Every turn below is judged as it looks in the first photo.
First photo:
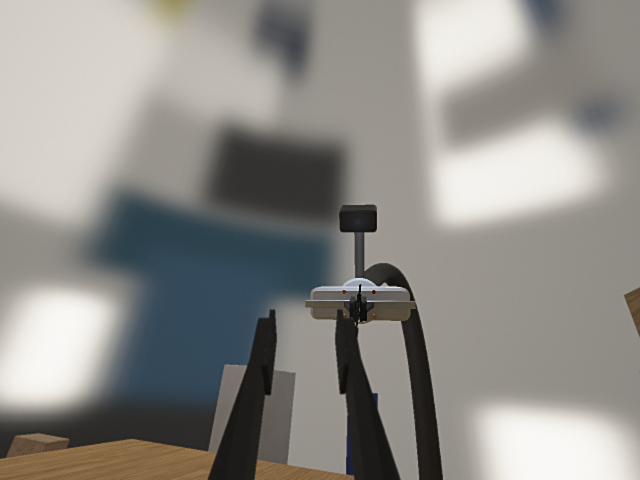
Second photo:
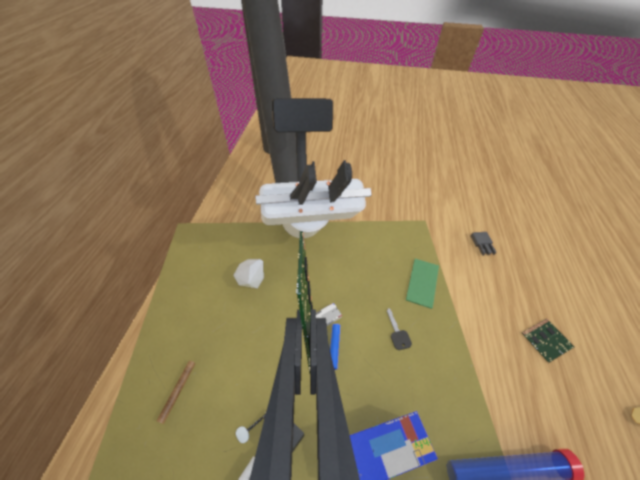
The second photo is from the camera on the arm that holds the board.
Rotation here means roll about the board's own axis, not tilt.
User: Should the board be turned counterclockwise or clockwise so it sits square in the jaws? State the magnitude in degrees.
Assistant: counterclockwise, 6°

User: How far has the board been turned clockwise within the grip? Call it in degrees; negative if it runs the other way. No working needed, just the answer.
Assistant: 6
